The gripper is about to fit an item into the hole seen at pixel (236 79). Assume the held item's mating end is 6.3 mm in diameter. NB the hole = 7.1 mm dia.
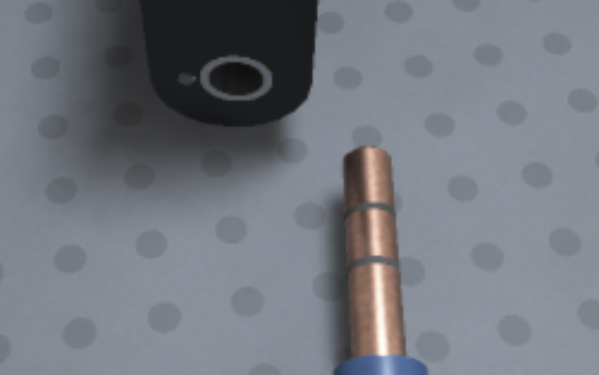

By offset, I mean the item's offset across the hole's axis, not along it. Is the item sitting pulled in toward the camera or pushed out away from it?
Pushed out away from the camera, 8 mm.
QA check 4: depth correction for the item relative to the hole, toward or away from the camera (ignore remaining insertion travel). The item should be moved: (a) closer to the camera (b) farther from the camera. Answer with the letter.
a
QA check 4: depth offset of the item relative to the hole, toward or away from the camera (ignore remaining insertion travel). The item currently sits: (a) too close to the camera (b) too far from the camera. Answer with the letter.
b
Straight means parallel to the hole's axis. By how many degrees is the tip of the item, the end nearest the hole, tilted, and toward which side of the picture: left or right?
2° to the left
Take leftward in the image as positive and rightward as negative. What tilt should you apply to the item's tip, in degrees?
-2°
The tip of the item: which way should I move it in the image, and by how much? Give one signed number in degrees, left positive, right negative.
-2°
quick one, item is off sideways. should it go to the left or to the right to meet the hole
to the left
